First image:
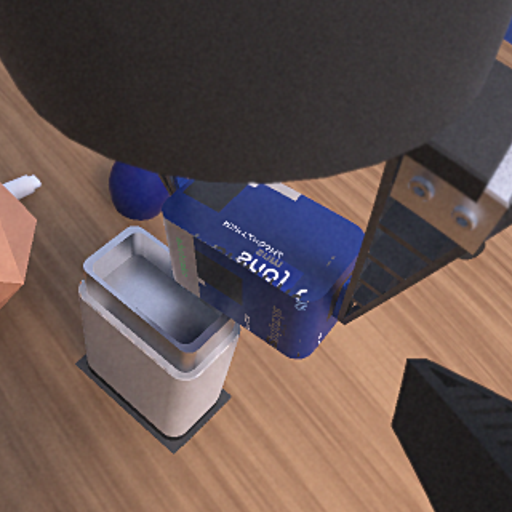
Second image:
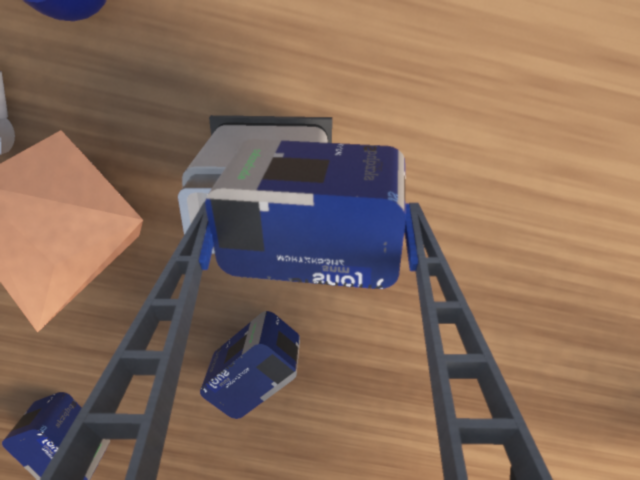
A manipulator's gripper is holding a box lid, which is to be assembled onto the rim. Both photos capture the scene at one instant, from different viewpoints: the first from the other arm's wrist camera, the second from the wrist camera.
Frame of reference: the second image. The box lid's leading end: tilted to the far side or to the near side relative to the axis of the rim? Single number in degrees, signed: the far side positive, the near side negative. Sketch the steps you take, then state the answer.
Leading end at (320, 185)
30 mm back along its center line: (306, 235)
If it were straight, that would be at (318, 225)
The difference has a component of 12.1 px to the far side
At about 2.91 px/mm, that's 12.1 / 2.91 = 4.2 mm
Its tail end leans asin(4.2 / 30) = 8° that way, so its leading end points to the near side
So: -8

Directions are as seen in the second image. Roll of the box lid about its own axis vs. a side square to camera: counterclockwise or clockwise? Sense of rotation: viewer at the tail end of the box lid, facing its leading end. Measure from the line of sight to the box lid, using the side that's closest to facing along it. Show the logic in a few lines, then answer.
Across its leading end, its midline runs from (241, 180) to (402, 190)
Square to the camera, that would run from (242, 162) to (397, 207)
So it's rolled about 15° counterclockwise
So: Counterclockwise

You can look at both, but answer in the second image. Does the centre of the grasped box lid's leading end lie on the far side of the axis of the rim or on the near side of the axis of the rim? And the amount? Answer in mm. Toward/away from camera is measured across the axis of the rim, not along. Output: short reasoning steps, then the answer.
The second image: leading end at (320, 185), rim at (249, 223)
The first image: leading end at (260, 285), rim at (160, 284)
Let g be the gap along the axis, d the offset away from the second image's camera, and s the offset to the right in the second image
s ≈ 22.7 mm
In the second image it looks -20.6 mm out along the axis: 0.5 g + 0.86 d - 0.11 s = -20.6
In the first image it looks 2.5 mm out along the axis: 0.58 g - 0.5 d - 0.64 s = 2.5
Solving: g = 7.5 mm, d = -25.4 mm
So: Near side, 25.4 mm

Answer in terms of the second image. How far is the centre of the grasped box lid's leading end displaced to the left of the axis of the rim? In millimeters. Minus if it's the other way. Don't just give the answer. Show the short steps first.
Leading end at (320, 185), rim at (249, 223)
Gap along the axis ≈ 7.4 mm
Pushed straight on, it lands at (320, 177)
Its miss has a component of 60.0 px right
Scale that way ≈ 2.64 px/mm
Offset = 60.0 / 2.64 = 22.7 mm
So: -22.7

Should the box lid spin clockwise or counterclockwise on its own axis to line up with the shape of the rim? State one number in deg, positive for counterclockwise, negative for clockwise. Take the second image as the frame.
-1

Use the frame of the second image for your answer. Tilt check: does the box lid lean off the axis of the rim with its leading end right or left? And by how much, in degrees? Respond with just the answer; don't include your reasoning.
Right, 5°

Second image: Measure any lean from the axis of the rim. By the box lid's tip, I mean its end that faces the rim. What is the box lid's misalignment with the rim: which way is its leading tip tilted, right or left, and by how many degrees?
Right, 5 degrees

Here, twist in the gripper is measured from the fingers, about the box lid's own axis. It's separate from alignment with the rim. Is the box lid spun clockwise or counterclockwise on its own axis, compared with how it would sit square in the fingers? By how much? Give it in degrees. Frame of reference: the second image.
0°
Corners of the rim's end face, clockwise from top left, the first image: (78, 265), (134, 222), (244, 305), (189, 357)
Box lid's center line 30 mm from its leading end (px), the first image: (262, 228)
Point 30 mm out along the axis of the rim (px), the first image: (164, 228)
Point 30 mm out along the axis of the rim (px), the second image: (235, 265)
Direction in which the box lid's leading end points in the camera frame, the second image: [0.14, -0.59, 0.79]
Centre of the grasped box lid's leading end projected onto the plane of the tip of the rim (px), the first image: (256, 297)
